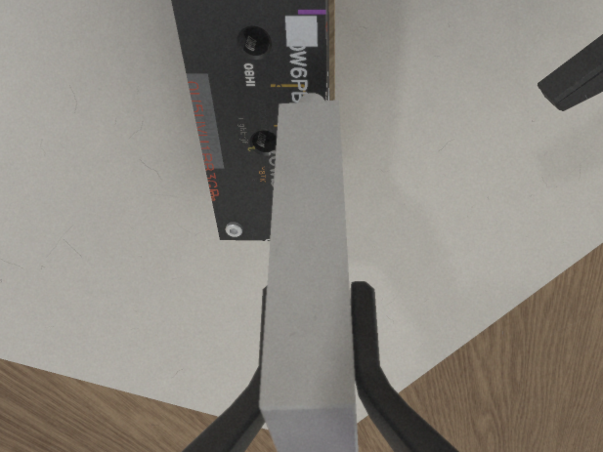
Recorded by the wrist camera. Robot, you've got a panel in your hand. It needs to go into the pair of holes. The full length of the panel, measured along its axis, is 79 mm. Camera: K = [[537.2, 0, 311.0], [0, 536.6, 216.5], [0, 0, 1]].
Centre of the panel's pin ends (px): (316, 147)
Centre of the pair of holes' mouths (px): (259, 96)
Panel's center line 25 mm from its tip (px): (316, 218)
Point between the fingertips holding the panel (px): (318, 286)
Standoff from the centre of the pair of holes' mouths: 4.0 mm
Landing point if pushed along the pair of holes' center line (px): (316, 138)
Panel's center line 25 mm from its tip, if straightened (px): (311, 210)
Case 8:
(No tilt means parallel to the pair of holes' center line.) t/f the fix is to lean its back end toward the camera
true
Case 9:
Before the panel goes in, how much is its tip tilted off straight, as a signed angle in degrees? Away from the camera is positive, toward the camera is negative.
-6°
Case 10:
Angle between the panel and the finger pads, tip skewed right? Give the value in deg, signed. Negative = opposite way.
0
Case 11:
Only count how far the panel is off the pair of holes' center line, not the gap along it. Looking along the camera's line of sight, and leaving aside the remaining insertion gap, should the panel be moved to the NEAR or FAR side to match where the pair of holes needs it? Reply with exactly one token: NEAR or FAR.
NEAR
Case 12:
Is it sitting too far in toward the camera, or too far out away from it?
Too far out away from it
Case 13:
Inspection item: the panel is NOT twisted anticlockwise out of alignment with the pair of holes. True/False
False
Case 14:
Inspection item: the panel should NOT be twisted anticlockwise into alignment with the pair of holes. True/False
True
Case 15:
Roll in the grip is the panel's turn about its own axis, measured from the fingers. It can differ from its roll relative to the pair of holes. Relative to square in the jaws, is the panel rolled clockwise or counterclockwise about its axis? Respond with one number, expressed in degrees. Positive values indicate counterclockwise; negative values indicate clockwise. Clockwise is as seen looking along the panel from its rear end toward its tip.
5
